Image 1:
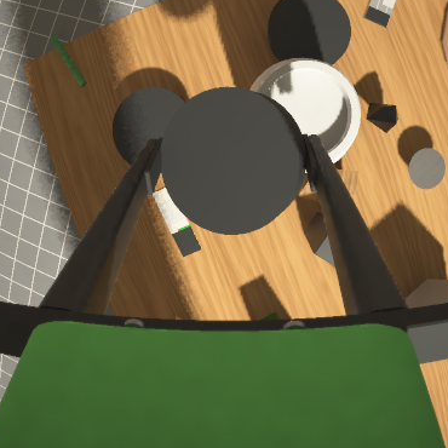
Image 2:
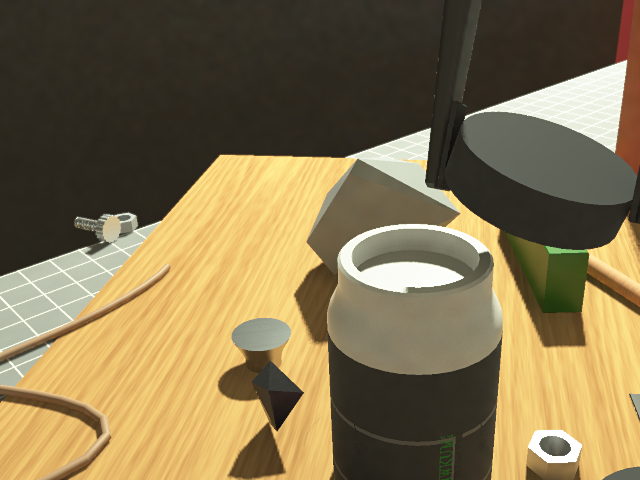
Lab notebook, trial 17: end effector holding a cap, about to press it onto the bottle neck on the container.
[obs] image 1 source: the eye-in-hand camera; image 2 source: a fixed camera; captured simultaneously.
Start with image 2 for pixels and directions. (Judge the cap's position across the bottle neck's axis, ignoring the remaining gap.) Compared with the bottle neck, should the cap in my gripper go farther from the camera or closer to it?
It should go closer to the camera.

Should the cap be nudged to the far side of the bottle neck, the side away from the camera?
No

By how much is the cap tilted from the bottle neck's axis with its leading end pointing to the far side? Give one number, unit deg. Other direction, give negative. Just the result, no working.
4.6

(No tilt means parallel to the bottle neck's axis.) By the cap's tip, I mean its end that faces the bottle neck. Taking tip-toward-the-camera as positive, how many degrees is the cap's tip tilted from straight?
-4.6 degrees

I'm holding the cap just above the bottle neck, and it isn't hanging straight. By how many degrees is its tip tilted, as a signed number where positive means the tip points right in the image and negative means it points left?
-16.2°

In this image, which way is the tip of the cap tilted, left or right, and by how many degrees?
Left, 16.2 degrees

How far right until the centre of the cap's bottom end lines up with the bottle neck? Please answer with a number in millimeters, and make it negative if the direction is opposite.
-38.2

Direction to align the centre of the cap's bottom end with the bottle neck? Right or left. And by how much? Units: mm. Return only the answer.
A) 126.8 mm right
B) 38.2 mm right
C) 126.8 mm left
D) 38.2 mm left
D
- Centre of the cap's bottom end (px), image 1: (239, 158)
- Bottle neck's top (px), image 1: (307, 113)
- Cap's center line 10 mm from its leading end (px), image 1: (231, 160)
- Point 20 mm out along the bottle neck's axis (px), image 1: (313, 110)
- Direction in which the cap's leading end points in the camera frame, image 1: [0.32, 0.00, 0.95]
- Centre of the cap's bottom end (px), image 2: (530, 197)
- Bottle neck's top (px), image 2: (414, 255)
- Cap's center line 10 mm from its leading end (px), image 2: (541, 172)
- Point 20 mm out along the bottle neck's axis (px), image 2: (415, 203)
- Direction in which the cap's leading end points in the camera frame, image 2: [-0.22, 0.81, 0.55]
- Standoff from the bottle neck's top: 20.4 mm
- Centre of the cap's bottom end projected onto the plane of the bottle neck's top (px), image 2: (525, 250)
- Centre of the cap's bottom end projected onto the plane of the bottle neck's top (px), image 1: (240, 156)

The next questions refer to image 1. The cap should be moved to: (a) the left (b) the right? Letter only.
b

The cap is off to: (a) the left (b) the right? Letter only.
a
